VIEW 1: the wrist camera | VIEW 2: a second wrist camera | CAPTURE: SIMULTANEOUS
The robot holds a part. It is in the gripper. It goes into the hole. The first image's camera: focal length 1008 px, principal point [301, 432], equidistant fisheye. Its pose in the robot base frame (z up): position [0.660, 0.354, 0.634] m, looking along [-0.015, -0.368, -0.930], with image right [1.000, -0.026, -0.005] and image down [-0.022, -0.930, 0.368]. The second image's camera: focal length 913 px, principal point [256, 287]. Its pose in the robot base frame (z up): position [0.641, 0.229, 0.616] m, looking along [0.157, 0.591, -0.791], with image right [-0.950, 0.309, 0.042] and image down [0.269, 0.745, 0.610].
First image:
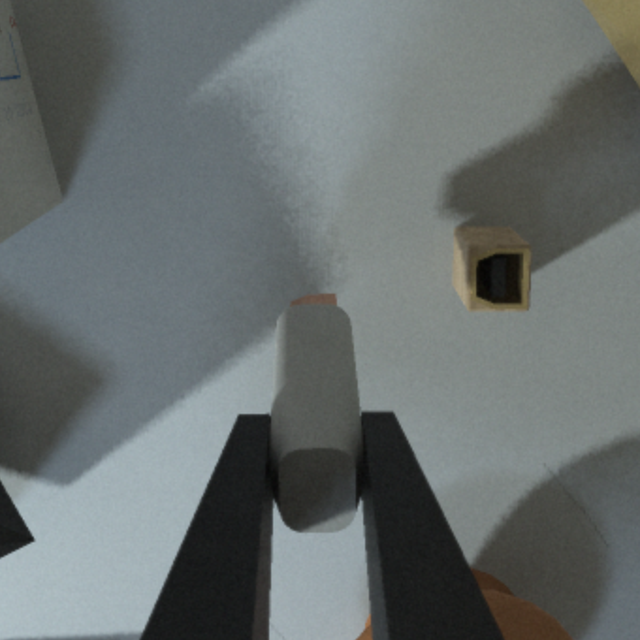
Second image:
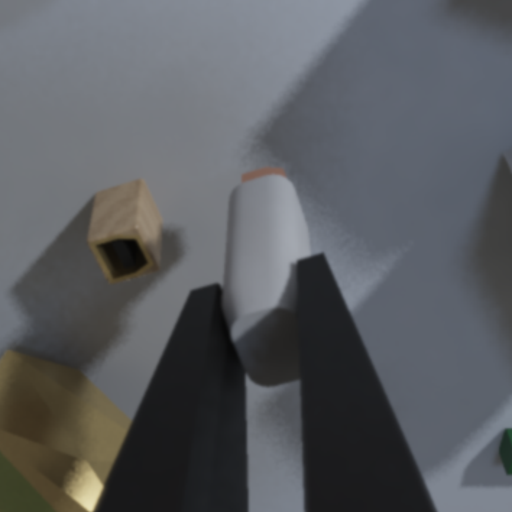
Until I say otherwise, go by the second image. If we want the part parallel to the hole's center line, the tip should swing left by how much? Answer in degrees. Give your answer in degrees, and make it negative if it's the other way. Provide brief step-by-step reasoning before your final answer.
Tip at [268, 187]
50 mm back along its center line: [272, 342]
If it were straight, that would be at [288, 382]
The difference has a component of 19.5 px left
At about 7.54 px/mm, that's 19.5 / 7.54 = 2.6 mm
Its back end leans asin(2.6 / 50) = 3° that way, so its tip points right
Answer: +3
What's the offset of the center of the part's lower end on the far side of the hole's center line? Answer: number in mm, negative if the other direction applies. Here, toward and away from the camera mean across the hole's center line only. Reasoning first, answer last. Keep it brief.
The second image: tip at [268, 187], hole at [123, 256]
The first image: tip at [313, 316], hole at [499, 278]
Let g be the gap along the axis, d the offset away from the second image's camera, and s the offset to the right in the second image
s ≈ 26.1 mm
In the second image it looks -15.4 mm out along the axis: 0.59 g + 0.8 d - 0.1 s = -15.4
In the first image it looks -26.9 mm across the axis (right is positive): 0.88 d - 0.48 s = -26.9
Solving: g = 0.5 mm, d = -16.3 mm
Answer: -16.3
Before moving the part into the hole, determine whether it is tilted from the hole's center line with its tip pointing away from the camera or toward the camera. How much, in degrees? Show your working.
If it were straight, the part would be seen about 32° from end-on
It's seen about 24° from end-on
Its back end leans 32 - 24 = 8° toward the camera, so its tip points away from the camera
Answer: 8° away
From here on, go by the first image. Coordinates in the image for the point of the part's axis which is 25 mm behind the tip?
[315, 387]
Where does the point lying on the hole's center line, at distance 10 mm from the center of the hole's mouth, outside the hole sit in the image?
[511, 293]
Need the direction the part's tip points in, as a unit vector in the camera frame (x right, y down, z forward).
[0.00, -0.50, 0.87]
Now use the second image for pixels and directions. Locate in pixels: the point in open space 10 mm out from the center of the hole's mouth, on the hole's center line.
[119, 289]
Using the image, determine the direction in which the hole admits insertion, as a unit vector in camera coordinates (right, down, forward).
[-0.04, -0.61, 0.79]
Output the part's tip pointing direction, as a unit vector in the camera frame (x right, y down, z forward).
[0.00, -0.50, 0.87]
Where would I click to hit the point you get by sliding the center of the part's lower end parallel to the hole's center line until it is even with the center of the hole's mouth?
[268, 185]
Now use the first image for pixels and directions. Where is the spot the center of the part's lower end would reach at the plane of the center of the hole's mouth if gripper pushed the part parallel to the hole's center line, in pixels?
[313, 315]
